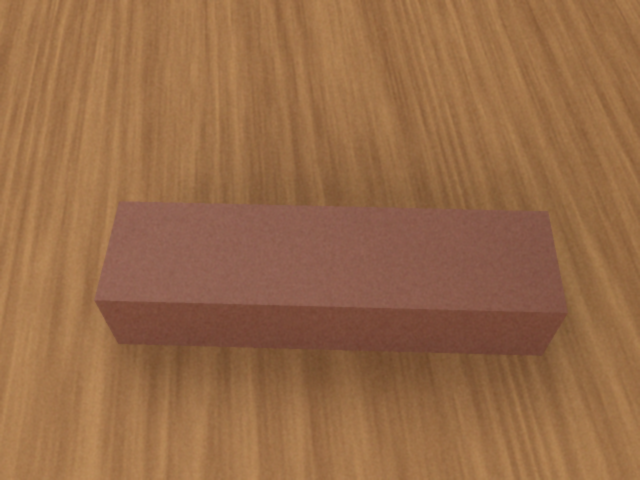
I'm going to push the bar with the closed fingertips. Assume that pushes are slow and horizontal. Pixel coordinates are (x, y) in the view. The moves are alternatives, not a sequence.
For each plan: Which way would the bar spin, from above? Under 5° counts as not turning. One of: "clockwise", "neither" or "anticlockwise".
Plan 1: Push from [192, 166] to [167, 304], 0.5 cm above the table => anticlockwise
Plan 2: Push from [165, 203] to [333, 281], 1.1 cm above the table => anticlockwise
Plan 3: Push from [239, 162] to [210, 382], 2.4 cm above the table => anticlockwise
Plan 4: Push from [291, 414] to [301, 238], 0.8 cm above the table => clockwise
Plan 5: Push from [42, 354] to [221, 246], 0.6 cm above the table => clockwise
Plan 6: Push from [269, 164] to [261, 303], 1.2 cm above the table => anticlockwise
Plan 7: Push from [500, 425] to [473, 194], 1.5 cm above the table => anticlockwise
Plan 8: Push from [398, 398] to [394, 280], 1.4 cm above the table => anticlockwise
